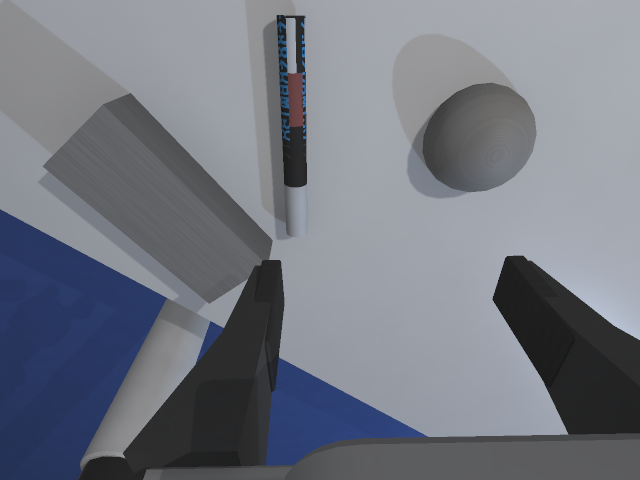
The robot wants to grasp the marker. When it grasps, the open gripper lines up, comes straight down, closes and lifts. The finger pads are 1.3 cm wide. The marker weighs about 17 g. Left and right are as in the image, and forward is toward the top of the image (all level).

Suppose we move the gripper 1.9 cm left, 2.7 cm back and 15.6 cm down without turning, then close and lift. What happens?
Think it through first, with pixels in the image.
Open fingertips: [274, 172] and [363, 170]
Their height above the table: 0.6 cm
Way in: clear.
The fingers overlap it by 1.0 cm from their tips.
Width at the pads: 1.7 cm
Once gripped, the pads press on it head-on.
Weight: about 17 g
Center of mass: [294, 141], 2.2 cm horizontally from the middle of where it's gripped
The pads can hold that.
Answer: It's held firmly, and lifts cleanly.
